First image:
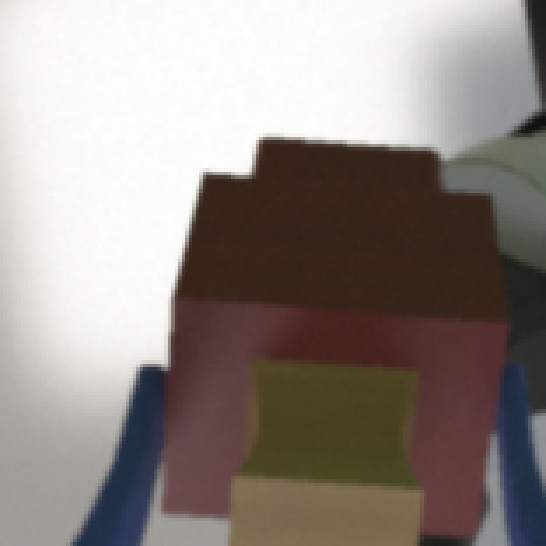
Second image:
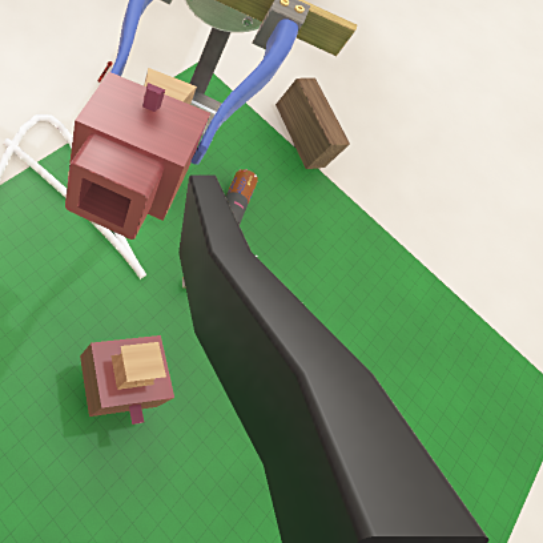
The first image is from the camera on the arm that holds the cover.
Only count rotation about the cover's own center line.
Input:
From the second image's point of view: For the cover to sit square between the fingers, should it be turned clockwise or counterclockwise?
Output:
clockwise
